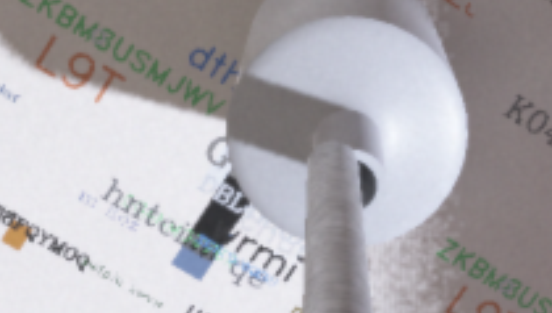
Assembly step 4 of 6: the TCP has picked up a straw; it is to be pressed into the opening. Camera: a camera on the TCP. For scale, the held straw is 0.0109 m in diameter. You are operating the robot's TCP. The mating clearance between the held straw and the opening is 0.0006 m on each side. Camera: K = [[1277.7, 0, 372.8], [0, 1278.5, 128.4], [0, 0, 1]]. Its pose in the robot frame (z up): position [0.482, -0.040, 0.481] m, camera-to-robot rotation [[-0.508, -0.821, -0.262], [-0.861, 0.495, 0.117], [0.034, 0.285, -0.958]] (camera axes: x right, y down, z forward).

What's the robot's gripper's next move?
Shift the straw 3.4 mm to the right and 4.9 mm further from the camera. Then guide it straight in.

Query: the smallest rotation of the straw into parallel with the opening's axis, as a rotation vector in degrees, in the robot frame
[-1, -1, 0]

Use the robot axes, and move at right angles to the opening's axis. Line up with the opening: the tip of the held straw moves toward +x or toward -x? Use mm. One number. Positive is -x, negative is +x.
+5.9

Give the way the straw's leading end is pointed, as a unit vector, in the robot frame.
[-0.02, 0.02, -1.00]

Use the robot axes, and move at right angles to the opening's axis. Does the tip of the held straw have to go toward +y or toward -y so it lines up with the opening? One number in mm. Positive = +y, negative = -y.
-0.6

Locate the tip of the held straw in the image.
(332, 165)

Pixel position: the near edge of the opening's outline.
(348, 159)

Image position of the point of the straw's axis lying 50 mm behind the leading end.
(335, 247)

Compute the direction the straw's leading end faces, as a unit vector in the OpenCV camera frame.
[-0.04, -0.26, 0.96]

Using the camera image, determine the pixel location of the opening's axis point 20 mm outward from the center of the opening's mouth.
(351, 218)

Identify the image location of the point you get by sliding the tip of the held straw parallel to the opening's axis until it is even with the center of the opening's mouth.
(332, 165)

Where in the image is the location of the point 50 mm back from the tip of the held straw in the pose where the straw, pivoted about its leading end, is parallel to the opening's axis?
(333, 253)
